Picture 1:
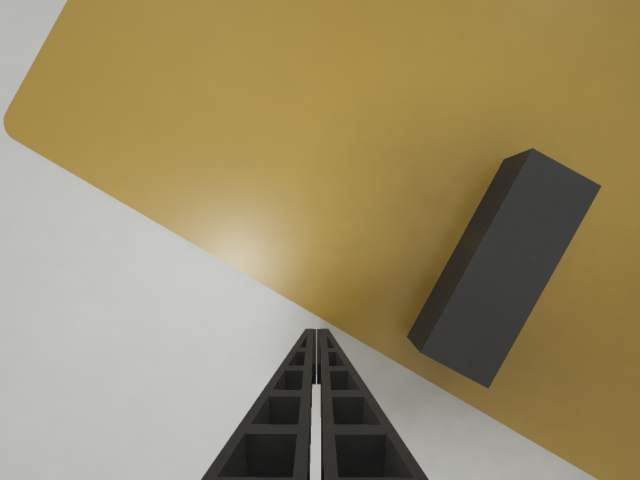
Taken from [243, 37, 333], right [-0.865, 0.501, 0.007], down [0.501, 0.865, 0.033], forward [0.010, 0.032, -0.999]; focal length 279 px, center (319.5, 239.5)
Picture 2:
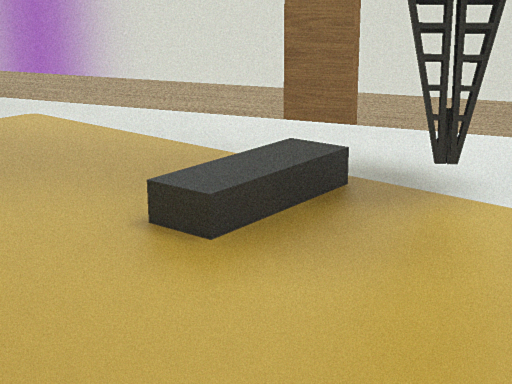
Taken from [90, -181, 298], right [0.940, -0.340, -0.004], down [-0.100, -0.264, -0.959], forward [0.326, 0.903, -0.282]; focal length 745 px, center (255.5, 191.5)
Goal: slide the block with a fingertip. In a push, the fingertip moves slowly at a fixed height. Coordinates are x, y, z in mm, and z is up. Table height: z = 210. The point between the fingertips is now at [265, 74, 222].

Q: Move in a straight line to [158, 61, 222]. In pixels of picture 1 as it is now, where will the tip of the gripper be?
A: [533, 177]

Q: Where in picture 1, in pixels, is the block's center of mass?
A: [496, 267]

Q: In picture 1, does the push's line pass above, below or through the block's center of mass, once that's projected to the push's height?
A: Above it

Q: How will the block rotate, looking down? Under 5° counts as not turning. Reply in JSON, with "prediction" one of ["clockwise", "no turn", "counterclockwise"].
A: {"prediction": "clockwise"}

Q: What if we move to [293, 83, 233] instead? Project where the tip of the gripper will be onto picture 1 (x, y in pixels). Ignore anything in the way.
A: [262, 408]
